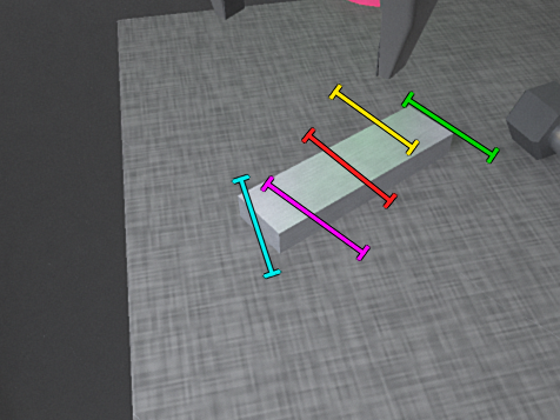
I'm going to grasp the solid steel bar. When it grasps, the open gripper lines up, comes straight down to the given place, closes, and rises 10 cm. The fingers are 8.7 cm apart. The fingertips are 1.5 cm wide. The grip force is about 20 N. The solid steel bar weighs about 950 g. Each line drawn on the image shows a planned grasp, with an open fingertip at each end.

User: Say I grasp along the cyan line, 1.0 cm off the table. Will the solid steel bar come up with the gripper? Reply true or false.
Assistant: false
